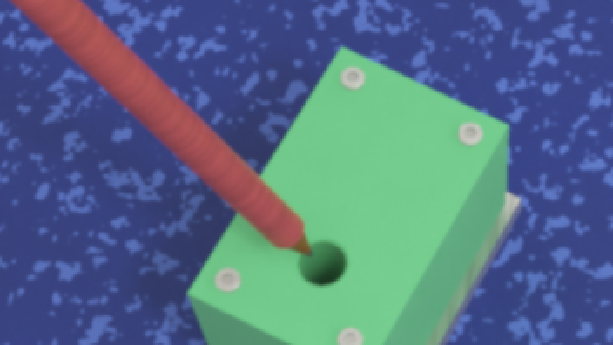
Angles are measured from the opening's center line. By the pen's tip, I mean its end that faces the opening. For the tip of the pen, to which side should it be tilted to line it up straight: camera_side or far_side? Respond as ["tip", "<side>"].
["tip", "far_side"]
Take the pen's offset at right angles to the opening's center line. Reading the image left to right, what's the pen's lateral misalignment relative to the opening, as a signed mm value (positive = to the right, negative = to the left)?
-1.6 mm
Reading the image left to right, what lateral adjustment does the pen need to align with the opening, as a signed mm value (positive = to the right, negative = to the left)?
+1.6 mm
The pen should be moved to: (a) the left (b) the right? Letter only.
b
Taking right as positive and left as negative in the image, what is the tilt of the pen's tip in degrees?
21°
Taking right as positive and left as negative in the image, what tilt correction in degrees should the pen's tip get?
-21°
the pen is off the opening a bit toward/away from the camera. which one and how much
away, 0.9 mm
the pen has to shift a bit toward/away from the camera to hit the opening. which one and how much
toward, 0.9 mm
